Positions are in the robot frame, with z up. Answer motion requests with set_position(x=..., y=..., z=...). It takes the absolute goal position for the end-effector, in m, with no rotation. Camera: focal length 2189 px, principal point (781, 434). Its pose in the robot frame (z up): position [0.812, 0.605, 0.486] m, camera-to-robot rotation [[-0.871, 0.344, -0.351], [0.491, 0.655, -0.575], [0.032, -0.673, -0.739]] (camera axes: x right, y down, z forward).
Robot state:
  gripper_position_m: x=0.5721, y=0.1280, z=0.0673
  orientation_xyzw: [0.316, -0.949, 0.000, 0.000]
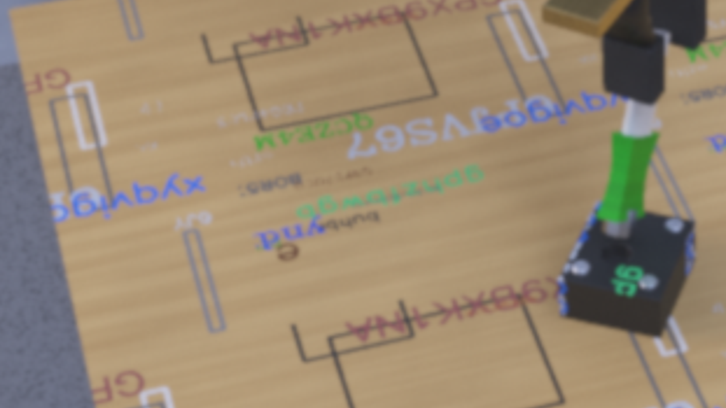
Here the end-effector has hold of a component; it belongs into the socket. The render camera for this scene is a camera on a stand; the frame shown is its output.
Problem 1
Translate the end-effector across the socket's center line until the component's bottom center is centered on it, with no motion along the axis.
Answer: set_position(x=0.5740, y=0.1309, z=0.0673)
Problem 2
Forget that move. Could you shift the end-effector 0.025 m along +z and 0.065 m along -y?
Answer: set_position(x=0.5721, y=0.0630, z=0.0923)
